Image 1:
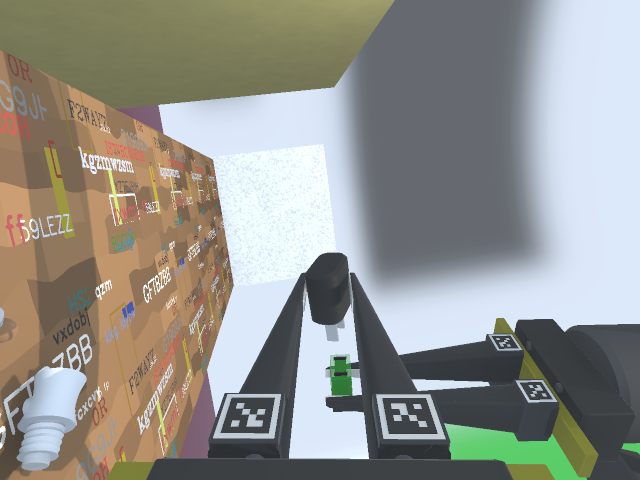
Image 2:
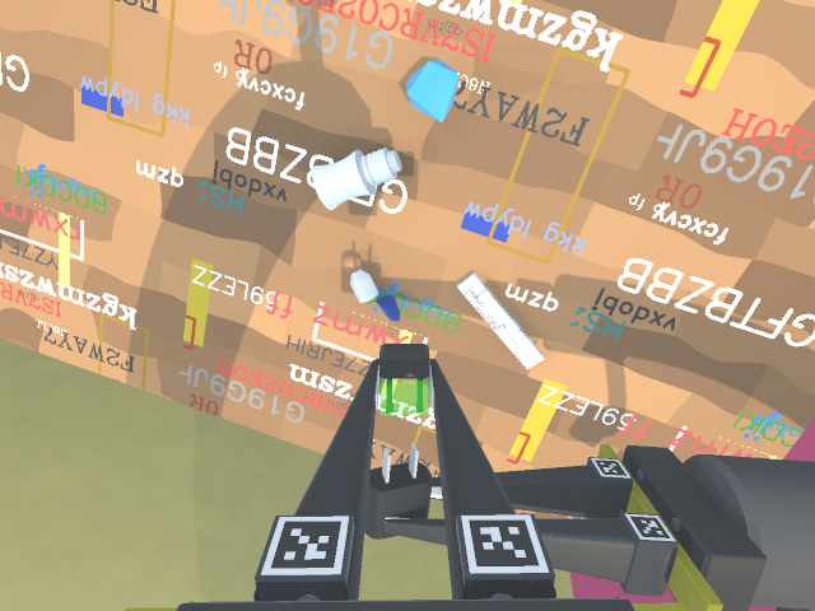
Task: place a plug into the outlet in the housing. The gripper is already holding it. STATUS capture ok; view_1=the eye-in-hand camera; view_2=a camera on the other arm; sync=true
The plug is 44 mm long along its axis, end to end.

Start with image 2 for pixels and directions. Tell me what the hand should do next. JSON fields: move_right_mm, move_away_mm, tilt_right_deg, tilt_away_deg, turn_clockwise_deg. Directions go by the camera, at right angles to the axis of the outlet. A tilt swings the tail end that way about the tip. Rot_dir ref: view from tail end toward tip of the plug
{"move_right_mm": 1.5, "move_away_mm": -1.0, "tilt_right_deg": 4, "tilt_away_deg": -4, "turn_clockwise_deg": -18}
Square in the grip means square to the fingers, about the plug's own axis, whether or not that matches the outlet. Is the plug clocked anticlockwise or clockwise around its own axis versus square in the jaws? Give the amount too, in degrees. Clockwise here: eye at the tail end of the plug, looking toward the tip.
18 degrees clockwise
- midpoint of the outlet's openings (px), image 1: [340, 365]
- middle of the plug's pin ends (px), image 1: [336, 334]
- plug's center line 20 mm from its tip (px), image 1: [331, 303]
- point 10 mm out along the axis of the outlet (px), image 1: [339, 352]
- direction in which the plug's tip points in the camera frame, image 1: [0.14, 0.93, 0.34]
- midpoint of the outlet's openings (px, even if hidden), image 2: [404, 407]
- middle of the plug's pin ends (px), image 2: [401, 449]
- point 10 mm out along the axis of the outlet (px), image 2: [404, 427]
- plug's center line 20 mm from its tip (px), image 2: [398, 483]
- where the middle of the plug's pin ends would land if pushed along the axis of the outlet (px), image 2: [401, 406]
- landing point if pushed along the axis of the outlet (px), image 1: [338, 364]
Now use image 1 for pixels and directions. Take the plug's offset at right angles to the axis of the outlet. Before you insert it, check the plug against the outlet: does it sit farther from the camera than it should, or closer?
Farther
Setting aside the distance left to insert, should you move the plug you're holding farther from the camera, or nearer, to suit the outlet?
Nearer
